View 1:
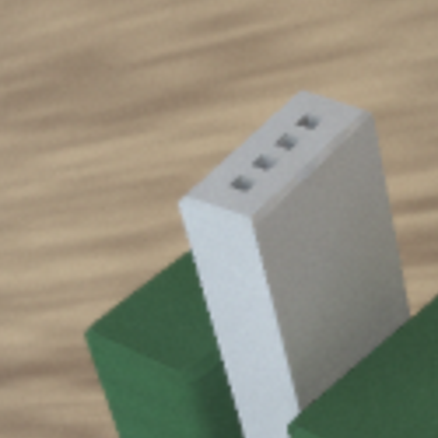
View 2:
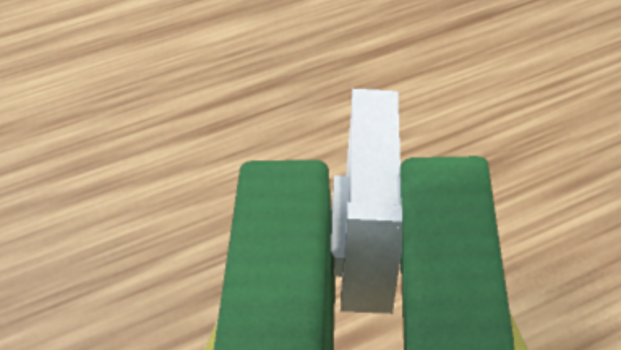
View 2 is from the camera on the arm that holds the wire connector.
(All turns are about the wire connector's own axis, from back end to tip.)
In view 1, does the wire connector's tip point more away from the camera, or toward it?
toward

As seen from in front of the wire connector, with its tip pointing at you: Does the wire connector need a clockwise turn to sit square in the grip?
yes
